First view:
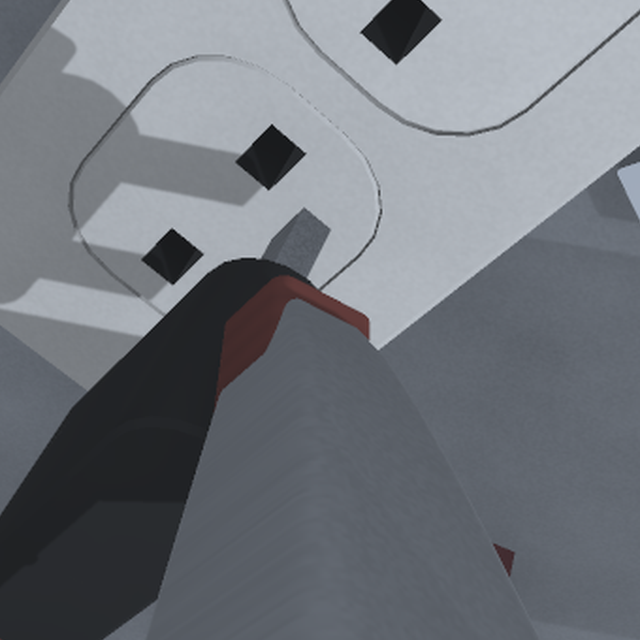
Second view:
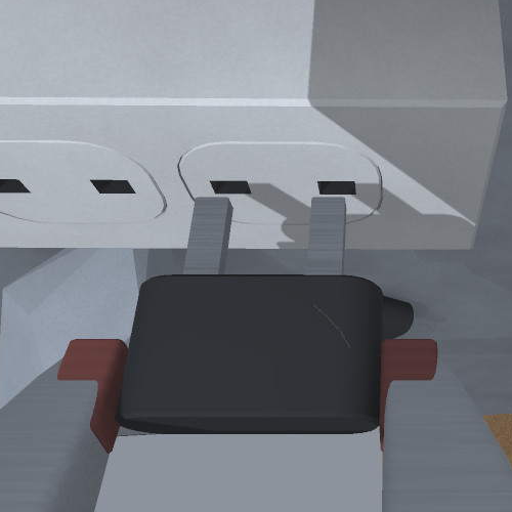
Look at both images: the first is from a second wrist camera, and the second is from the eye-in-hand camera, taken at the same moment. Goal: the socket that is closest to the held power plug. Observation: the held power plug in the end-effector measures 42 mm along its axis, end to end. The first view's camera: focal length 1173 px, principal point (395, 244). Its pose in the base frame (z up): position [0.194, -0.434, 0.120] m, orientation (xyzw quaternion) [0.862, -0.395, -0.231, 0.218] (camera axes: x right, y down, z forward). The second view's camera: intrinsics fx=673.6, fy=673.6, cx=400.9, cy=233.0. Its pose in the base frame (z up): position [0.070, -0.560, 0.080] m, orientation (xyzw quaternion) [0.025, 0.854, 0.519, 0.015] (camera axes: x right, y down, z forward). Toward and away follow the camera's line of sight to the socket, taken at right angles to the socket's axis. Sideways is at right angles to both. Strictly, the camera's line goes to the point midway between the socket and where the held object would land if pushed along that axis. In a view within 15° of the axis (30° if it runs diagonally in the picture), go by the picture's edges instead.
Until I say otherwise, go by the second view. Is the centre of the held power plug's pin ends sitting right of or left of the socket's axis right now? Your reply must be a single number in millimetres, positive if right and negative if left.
-2.0

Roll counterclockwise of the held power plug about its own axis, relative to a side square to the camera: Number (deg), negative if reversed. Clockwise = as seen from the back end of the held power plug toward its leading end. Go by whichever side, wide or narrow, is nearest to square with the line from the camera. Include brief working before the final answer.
Across its leading end, its midline runs from (198, 200) to (345, 200)
Square to the camera, that would run from (195, 192) to (345, 208)
So it's rolled about 13° counterclockwise
=> 13

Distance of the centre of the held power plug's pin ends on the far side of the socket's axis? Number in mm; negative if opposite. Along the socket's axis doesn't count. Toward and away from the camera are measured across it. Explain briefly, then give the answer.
The second view: leading end at (272, 200), socket at (283, 187)
The first view: leading end at (249, 282), socket at (219, 209)
Let g be the gap along the axis, d the offset away from the second view's camera, and s the offset to the right in the second view
s ≈ -2.0 mm
In the second view it looks 2.7 mm out along the axis: 0.86 g + 0.51 d = 2.7
In the first view it looks 7.6 mm across the axis (right is positive): -0.94 d - 0.35 s = 7.6
Solving: g = 7.5 mm, d = -7.3 mm
=> -7.3
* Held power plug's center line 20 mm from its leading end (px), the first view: (187, 391)
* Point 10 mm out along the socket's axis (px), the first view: (189, 255)
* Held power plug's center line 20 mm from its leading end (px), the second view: (262, 297)
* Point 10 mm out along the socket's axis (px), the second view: (279, 230)
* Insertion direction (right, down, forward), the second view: [0.00, -0.89, 0.46]
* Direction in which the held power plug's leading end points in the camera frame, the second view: [0.00, -0.89, 0.46]
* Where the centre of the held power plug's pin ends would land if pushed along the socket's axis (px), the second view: (275, 167)
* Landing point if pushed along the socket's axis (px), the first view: (269, 246)
